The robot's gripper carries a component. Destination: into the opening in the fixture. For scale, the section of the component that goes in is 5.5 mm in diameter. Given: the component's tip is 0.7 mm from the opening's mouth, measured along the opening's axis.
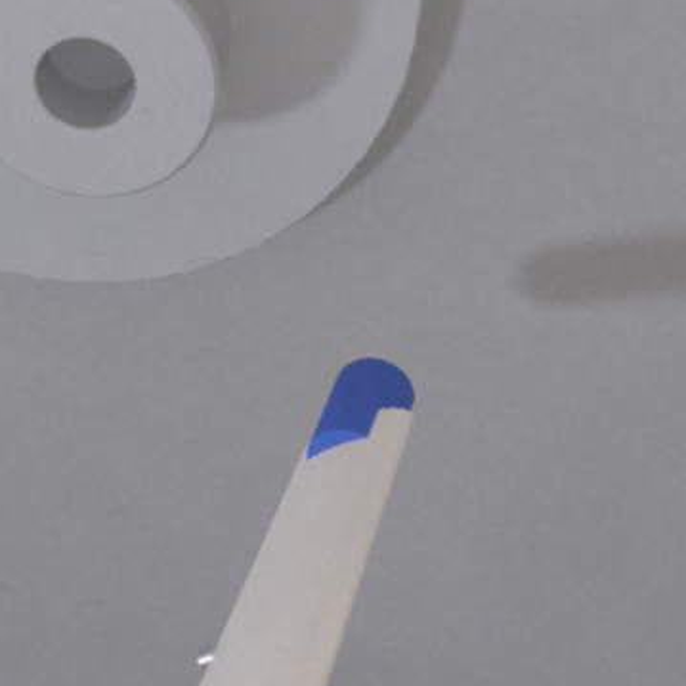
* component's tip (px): (375, 388)
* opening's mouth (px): (85, 84)
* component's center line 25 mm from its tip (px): (276, 645)
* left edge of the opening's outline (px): (35, 78)
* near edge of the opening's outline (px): (88, 39)
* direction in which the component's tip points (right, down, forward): [0.30, -0.63, 0.72]
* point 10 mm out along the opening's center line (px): (61, 170)
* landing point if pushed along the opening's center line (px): (376, 382)

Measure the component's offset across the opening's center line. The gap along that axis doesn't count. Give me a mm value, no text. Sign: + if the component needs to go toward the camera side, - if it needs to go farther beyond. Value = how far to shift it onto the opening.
20

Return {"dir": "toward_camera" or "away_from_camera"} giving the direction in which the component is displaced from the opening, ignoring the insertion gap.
{"dir": "away_from_camera"}

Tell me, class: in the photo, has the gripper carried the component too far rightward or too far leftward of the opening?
It has carried it too far rightward.

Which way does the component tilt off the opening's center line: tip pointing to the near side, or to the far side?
near side

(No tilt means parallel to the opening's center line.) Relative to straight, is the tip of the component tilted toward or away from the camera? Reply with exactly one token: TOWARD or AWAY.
TOWARD

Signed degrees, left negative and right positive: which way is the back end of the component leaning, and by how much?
-12°
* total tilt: 12°
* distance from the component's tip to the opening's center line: 29 mm
